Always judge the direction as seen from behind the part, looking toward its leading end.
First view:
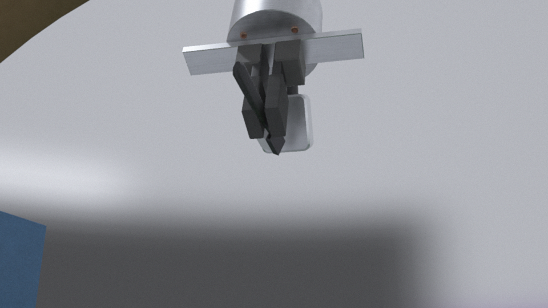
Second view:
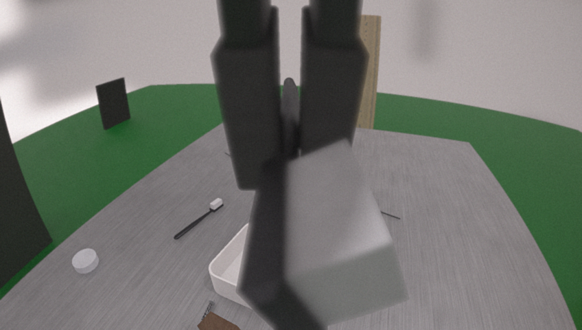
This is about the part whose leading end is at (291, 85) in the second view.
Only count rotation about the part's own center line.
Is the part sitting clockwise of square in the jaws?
No
